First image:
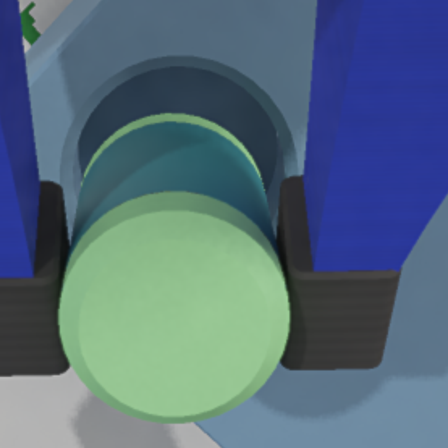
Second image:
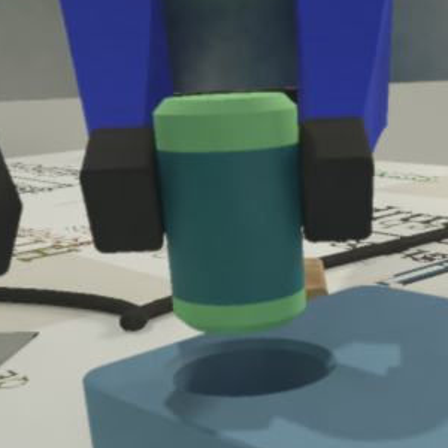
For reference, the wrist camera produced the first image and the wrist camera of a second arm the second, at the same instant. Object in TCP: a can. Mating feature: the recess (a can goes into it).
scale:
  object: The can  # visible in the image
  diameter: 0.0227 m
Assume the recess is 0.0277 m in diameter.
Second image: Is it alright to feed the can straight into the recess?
Yes. It's lined up and straight, so guide it straight in.

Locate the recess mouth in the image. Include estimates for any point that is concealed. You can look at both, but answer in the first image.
(178, 182)

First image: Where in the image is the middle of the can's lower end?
(171, 203)

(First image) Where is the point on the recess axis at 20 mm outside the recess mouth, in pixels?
(180, 239)

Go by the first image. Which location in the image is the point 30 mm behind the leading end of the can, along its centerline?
(173, 305)

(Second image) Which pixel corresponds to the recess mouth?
(249, 364)

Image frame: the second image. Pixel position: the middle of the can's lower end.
(240, 318)

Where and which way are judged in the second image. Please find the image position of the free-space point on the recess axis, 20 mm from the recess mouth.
(241, 252)

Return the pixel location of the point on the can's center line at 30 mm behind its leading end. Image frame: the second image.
(227, 138)

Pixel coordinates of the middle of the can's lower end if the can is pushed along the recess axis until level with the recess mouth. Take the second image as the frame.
(244, 364)

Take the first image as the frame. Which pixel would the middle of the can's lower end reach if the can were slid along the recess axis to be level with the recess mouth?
(171, 181)
